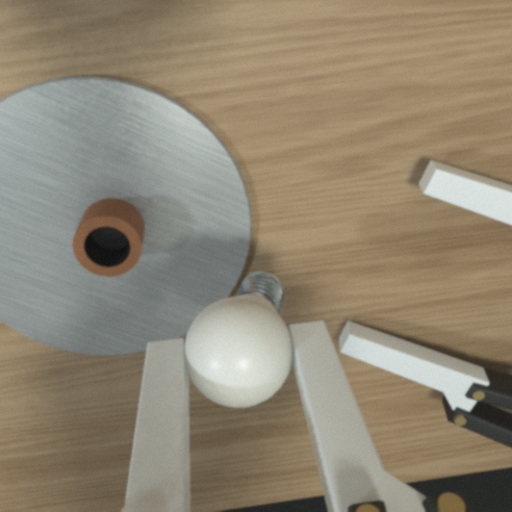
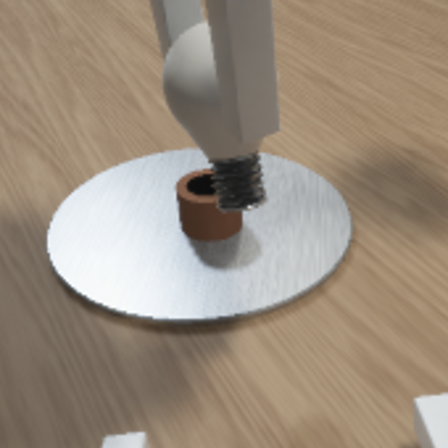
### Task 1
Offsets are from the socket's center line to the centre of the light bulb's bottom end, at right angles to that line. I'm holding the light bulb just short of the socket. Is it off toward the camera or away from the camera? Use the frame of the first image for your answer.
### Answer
It's off away from the camera.

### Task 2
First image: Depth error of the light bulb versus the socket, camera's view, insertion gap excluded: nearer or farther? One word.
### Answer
farther

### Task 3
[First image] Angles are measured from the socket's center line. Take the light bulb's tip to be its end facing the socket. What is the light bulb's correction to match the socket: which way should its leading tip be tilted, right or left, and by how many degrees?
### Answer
Left, 19 degrees

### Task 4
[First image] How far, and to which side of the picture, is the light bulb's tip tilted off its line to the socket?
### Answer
19° to the right

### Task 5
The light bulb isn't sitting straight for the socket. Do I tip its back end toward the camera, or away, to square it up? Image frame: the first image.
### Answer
Toward

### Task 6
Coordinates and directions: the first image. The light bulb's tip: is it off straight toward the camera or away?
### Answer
Toward, by 3°.

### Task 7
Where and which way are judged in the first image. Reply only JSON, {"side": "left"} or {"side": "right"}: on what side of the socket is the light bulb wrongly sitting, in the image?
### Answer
{"side": "right"}

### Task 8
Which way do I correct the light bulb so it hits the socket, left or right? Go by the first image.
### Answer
left

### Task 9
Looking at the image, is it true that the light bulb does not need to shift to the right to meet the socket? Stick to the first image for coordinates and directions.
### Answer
Yes
